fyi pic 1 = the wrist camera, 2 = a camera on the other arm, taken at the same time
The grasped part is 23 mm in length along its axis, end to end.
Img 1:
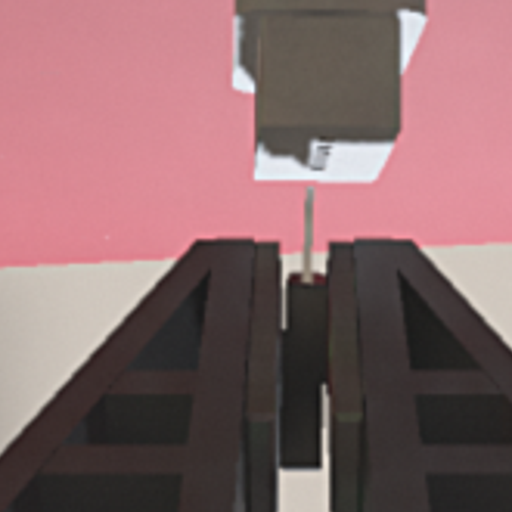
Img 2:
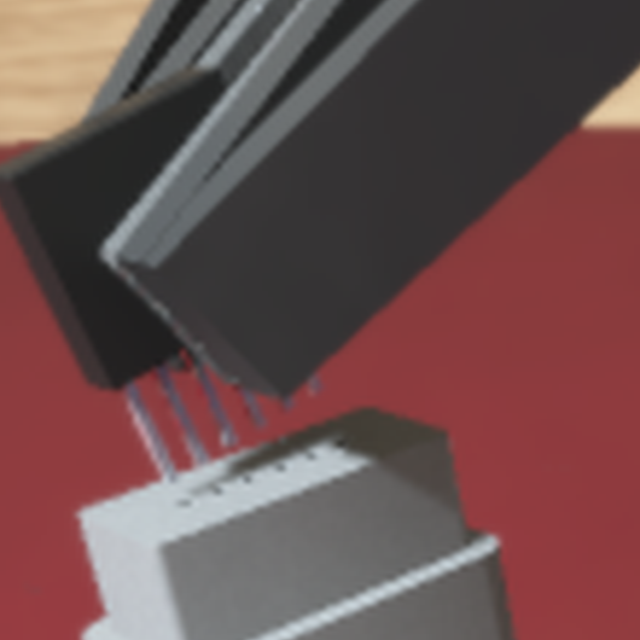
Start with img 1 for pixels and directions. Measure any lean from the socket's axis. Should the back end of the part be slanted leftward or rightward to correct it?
It should be slanted rightward.

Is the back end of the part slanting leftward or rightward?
It slants leftward.

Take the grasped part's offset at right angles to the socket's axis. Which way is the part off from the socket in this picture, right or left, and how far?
Left, 1 mm

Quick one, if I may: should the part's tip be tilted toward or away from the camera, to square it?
Away

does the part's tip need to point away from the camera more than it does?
yes
